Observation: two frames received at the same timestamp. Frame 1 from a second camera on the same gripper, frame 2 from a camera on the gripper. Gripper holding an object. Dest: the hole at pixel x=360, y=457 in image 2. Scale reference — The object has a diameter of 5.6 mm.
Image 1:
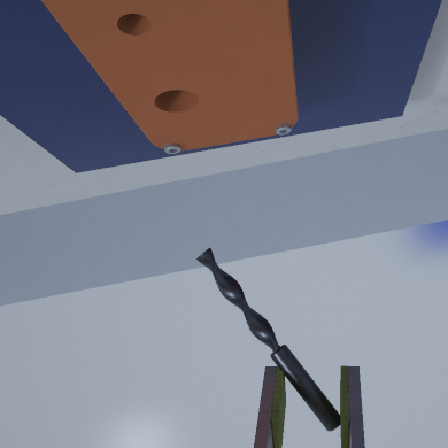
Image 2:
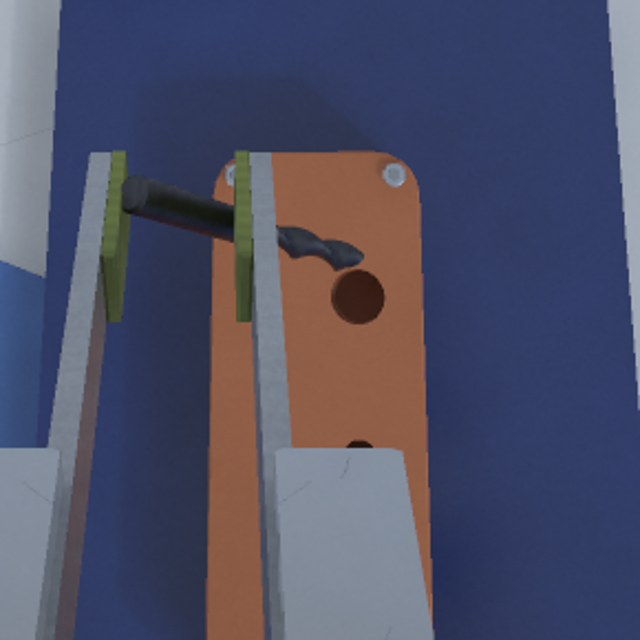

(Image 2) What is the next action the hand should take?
Swing the object's tail end 27° right and 7° down in the image, pivoting on its leading end. Shift the object 1.8 mm left and 40.3 mm down in the image. Then slide it straight in.
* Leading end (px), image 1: (203, 253)
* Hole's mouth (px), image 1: (134, 24)
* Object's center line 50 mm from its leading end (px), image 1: (311, 393)
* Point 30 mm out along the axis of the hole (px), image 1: (156, 159)
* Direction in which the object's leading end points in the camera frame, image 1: [-0.60, -0.80, -0.05]
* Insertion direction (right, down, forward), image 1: [-0.19, -0.98, 0.10]
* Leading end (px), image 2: (351, 260)
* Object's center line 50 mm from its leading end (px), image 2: (182, 209)
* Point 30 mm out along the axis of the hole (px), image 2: (352, 483)
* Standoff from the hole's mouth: 41.5 mm
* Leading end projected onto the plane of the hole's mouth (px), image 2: (361, 264)
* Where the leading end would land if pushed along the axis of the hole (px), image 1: (179, 113)

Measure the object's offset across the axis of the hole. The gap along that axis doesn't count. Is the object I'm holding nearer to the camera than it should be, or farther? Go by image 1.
It's farther than it should be.

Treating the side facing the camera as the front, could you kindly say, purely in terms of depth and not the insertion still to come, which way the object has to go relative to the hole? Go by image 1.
Toward the front
